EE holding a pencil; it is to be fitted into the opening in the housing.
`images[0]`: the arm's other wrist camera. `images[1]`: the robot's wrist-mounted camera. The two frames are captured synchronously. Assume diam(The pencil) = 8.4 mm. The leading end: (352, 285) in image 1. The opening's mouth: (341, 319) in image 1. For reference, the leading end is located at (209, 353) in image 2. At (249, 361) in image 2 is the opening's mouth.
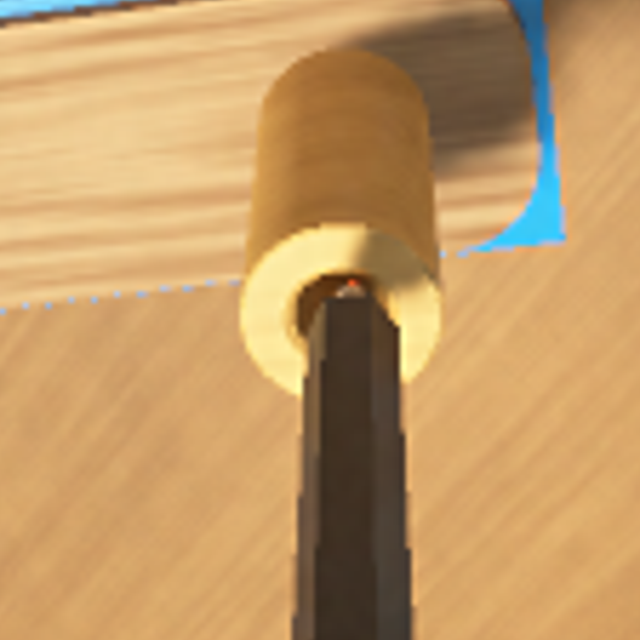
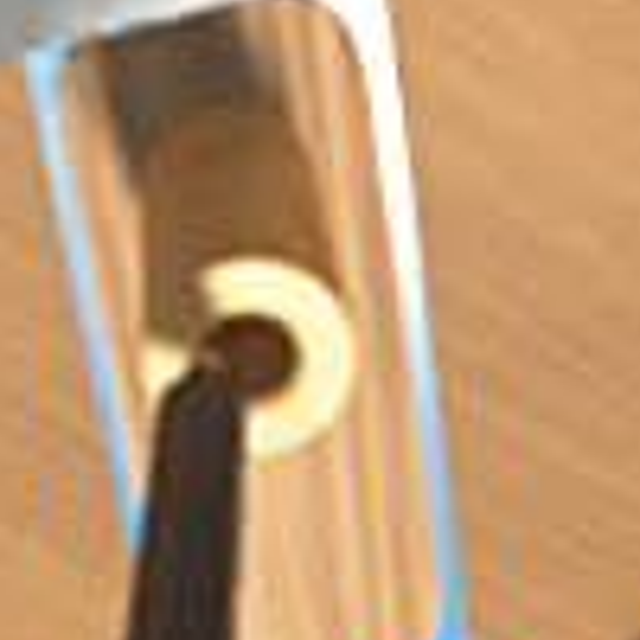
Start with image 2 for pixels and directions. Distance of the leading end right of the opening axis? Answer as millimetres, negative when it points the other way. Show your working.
Leading end at (209, 353), opening at (249, 361)
Gap along the axis ≈ 0.2 mm
Pushed straight in, it lands at (209, 352)
Its miss has a component of 39.6 px left
Scale that way ≈ 11.11 px/mm
Offset = 39.6 / 11.11 = 3.6 mm
So: -3.6
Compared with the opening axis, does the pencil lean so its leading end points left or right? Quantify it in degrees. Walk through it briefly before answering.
Leading end at (209, 353)
30 mm back along its center line: (193, 516)
If it were straight, that would be at (221, 516)
The difference has a component of 27.8 px left
At about 12.96 px/mm, that's 27.8 / 12.96 = 2.1 mm
Its tail end leans asin(2.1 / 30) = 4° that way, so its leading end points right
So: Right, 4°
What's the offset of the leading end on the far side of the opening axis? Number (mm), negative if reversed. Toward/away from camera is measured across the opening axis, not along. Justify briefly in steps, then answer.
Image 2: leading end at (209, 353), opening at (249, 361)
Image 1: leading end at (352, 285), opening at (341, 319)
Let g be the gap along the axis, d the offset away from image 2's camera, and s the offset to the right in image 2
s ≈ -3.6 mm
In image 2 it looks -1.1 mm out along the axis: 0.42 g + 0.91 d + 0.02 s = -1.1
In image 1 it looks 1.0 mm across the axis (right is positive): -1.0 d + 0.08 s = 1.0
Solving: g = 0.3 mm, d = -1.3 mm
So: -1.3
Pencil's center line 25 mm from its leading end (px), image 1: (352, 406)
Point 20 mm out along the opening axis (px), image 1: (340, 429)
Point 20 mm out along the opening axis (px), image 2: (261, 464)
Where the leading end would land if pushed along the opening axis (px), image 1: (352, 284)
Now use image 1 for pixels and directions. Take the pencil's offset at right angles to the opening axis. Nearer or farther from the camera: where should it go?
farther
